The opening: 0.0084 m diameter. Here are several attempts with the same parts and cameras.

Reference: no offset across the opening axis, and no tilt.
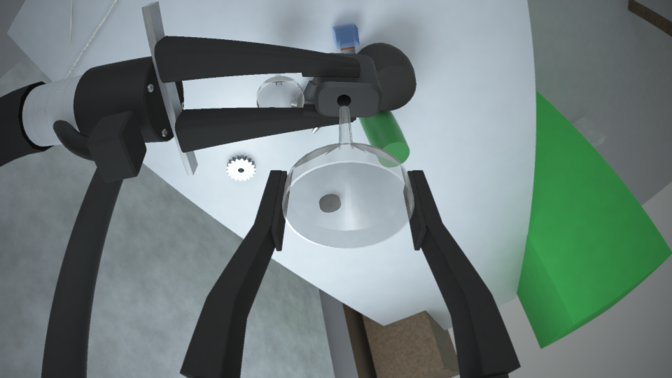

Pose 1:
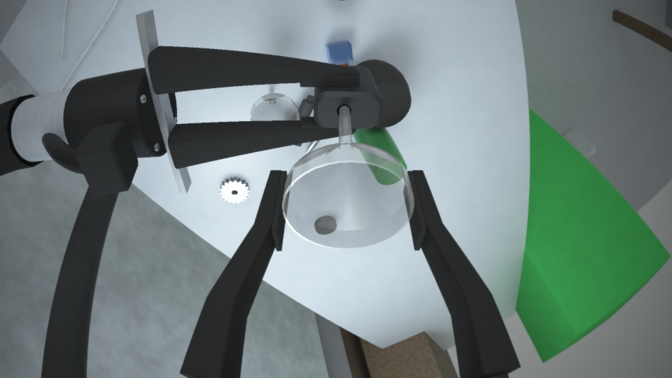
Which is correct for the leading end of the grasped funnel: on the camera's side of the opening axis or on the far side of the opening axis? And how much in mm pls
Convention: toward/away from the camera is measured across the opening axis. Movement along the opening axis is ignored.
1.9 mm to the camera's side
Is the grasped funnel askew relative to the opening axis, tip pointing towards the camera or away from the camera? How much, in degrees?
4° towards
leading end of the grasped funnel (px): [344, 110]
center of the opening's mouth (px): [343, 110]
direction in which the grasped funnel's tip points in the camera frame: [0.00, -0.70, 0.71]
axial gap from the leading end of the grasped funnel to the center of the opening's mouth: 2.9 mm

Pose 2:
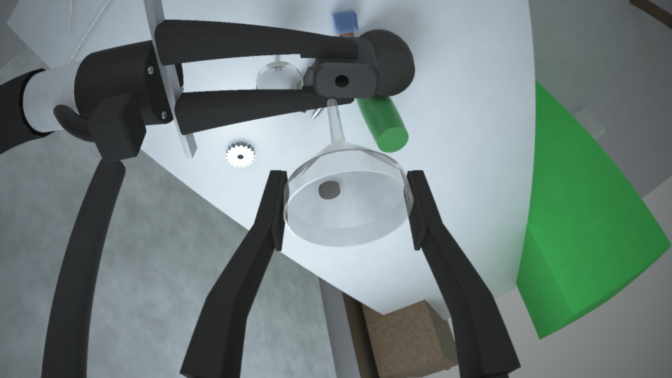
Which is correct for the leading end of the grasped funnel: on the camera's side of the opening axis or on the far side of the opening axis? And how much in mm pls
3.3 mm to the far side
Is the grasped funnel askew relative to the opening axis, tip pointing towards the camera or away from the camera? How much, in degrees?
4° towards
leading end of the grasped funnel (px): [331, 102]
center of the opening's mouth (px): [341, 81]
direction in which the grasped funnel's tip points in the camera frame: [-0.10, -0.76, 0.64]
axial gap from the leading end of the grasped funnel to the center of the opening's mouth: 20.0 mm
